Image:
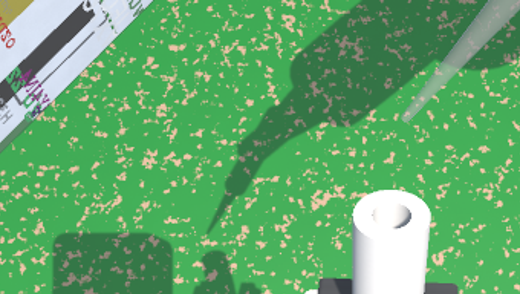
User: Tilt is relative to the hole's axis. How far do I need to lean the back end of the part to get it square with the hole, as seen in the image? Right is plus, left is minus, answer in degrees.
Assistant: -26°

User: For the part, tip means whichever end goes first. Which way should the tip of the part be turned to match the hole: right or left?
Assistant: Right

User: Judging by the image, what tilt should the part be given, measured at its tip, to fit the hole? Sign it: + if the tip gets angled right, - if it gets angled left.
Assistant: 26°

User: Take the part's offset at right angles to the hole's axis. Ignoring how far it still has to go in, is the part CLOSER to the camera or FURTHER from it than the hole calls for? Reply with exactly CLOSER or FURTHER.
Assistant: CLOSER

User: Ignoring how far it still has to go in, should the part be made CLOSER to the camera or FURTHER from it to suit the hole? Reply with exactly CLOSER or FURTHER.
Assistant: FURTHER

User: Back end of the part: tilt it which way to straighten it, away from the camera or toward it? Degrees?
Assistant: Away from the camera, 16°

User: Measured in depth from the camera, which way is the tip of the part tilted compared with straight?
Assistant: Away from the camera

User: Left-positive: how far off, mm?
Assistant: -1.1 mm
